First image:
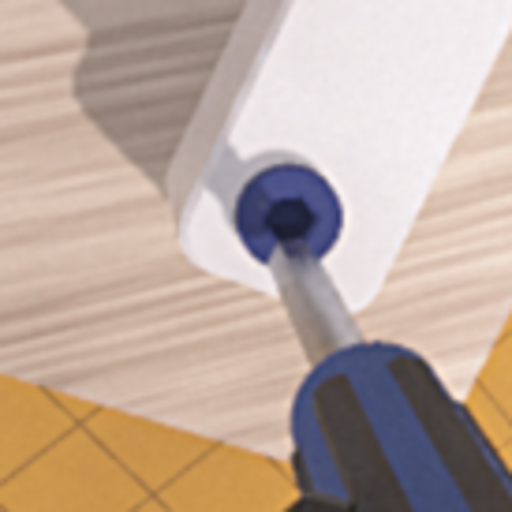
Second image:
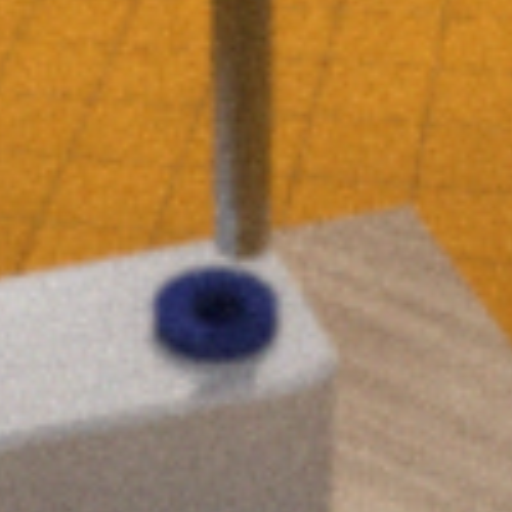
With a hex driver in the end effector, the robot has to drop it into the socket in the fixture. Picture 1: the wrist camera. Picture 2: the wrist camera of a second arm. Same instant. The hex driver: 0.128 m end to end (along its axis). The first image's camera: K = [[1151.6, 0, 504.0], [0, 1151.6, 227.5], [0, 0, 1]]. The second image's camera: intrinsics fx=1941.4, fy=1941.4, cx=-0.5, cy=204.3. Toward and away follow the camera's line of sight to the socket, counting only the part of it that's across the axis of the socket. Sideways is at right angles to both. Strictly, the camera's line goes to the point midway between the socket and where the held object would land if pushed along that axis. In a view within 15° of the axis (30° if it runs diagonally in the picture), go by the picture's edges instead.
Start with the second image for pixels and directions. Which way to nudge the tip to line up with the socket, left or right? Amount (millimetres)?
4 mm left

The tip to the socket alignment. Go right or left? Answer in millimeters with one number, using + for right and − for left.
-4

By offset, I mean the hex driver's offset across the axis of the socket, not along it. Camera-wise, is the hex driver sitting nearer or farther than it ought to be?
farther

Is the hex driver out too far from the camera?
Yes

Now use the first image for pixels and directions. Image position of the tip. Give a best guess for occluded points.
(292, 260)

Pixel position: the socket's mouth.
(291, 220)

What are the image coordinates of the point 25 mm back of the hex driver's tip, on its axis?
(318, 312)

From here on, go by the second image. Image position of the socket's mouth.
(215, 303)

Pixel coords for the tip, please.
(242, 248)

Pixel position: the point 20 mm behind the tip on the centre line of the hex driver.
(242, 137)

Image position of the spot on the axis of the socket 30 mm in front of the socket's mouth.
(212, 137)

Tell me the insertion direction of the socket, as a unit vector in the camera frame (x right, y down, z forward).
[0.07, 0.83, 0.55]

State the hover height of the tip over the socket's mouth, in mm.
9

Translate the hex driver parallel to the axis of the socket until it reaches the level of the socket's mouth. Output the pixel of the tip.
(242, 294)

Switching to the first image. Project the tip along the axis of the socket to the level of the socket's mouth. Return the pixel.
(284, 245)
